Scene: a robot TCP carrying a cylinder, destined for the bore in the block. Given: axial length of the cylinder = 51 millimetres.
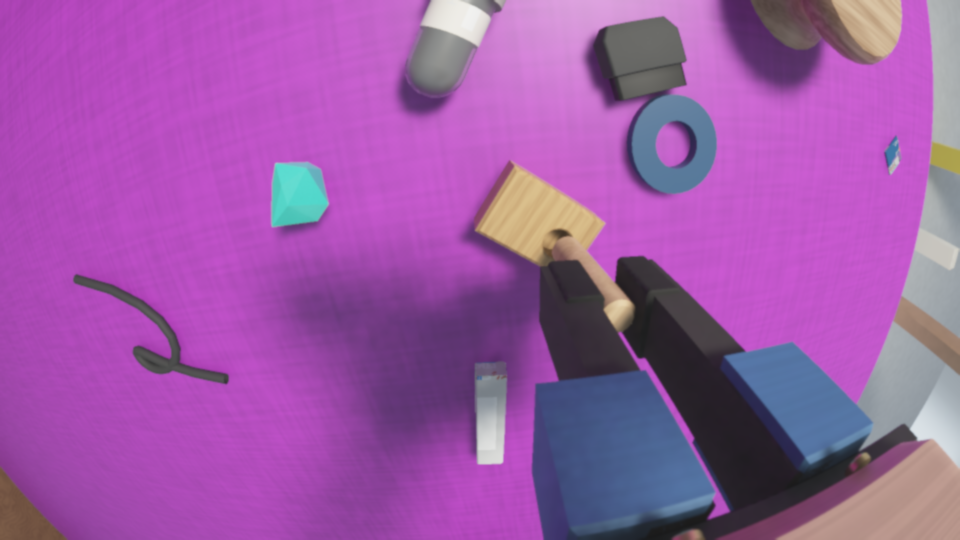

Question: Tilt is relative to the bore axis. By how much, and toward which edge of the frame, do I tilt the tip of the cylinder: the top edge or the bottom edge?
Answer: 2° toward the bottom edge
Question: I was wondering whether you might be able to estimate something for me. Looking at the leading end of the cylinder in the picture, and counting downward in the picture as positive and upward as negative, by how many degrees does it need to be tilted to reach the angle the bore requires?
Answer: +2°
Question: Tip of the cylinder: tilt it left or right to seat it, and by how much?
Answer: Right by 4°
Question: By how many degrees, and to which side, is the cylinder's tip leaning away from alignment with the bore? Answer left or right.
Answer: 4 degrees, left
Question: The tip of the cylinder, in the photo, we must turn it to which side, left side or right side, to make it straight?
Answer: right
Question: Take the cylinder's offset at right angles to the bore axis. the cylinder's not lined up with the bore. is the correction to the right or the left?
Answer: to the left
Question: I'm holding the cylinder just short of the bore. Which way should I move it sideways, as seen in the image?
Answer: Left.
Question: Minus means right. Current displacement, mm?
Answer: -2 mm
